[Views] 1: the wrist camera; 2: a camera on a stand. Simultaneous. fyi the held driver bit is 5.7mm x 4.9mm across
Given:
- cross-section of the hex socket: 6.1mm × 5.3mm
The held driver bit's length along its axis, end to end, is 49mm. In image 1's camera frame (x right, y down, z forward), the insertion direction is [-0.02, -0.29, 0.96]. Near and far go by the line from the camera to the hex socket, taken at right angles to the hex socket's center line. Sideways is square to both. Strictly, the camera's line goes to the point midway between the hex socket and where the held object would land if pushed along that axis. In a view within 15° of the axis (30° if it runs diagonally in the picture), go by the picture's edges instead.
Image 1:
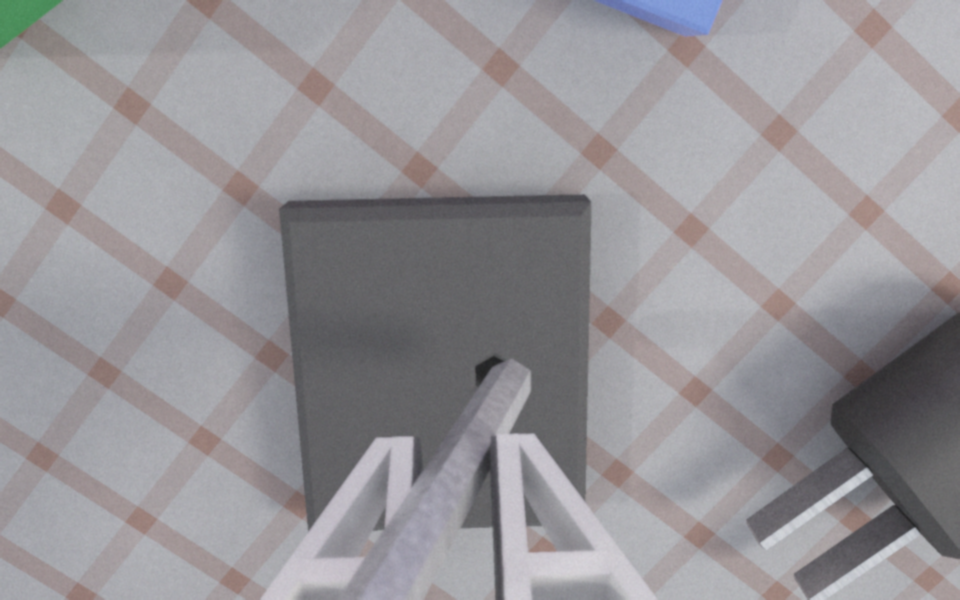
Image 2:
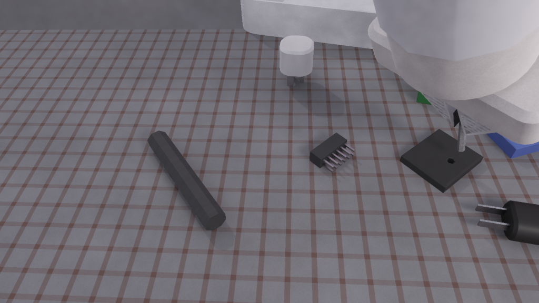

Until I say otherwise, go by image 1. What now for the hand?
Tilt the held driver bit's tail end 16° right, pivoting on its tip. Shift the held driver bit 2.4 mm left and 3.9 mm farther from the camera. Then guide it straight in.
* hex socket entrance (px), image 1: (494, 377)
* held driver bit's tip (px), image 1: (512, 378)
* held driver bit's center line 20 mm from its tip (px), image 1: (469, 450)
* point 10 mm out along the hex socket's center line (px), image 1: (496, 406)
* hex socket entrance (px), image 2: (451, 160)
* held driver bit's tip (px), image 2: (460, 150)
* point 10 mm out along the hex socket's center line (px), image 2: (455, 151)
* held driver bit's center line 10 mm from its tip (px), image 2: (461, 139)
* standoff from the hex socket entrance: 10.6 mm
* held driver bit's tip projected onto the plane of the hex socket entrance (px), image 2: (456, 159)
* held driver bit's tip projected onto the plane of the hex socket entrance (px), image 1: (507, 349)
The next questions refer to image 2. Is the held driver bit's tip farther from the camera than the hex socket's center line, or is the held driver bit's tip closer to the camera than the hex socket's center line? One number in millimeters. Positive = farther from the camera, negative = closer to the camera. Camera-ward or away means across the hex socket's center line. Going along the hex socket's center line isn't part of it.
+3.3
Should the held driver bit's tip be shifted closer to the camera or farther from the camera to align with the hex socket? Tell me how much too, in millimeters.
3.3 mm closer
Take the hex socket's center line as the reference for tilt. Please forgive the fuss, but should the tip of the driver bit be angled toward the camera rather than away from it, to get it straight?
No
